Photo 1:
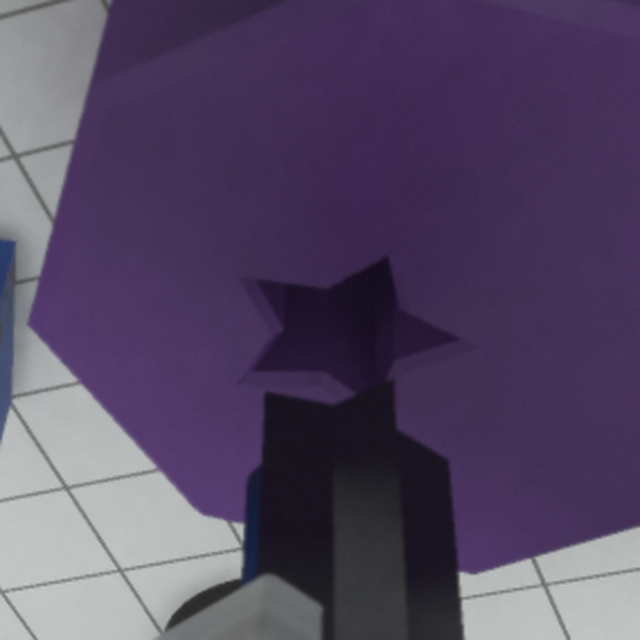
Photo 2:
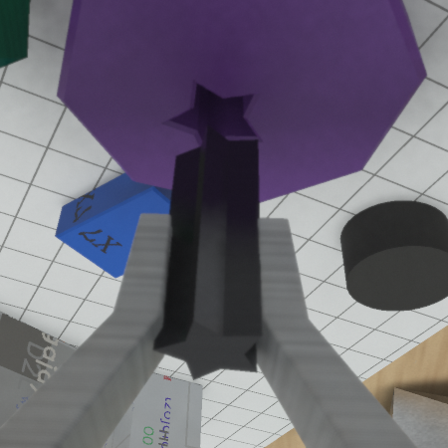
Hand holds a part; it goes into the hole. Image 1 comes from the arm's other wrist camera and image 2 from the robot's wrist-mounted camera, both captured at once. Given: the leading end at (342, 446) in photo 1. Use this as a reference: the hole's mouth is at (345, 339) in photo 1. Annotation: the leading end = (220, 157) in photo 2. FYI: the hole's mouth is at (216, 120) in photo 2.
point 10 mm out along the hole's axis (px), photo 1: (344, 445)
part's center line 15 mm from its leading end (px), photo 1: (344, 631)
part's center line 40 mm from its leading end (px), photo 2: (211, 350)
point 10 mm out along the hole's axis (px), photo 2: (215, 157)
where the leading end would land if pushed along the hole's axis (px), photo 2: (221, 125)
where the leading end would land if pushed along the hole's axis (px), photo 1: (343, 352)

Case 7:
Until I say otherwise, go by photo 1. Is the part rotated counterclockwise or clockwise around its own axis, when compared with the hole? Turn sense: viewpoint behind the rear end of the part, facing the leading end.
clockwise

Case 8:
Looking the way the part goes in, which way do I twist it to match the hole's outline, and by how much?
Counterclockwise, 7°

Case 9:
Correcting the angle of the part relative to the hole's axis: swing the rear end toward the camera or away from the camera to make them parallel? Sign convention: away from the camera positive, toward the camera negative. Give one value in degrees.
2

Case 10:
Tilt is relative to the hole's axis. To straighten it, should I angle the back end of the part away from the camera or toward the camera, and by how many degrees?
Away from the camera, 2 degrees

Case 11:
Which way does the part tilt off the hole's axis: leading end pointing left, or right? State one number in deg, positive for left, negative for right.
1

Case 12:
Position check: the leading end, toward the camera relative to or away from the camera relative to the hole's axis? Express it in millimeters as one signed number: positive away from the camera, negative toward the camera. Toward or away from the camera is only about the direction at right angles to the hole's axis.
1.5

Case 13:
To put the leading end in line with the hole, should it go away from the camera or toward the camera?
toward

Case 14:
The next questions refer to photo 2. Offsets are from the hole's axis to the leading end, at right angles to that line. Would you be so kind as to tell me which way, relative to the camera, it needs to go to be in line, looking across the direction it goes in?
Toward the camera

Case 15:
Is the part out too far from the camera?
Yes
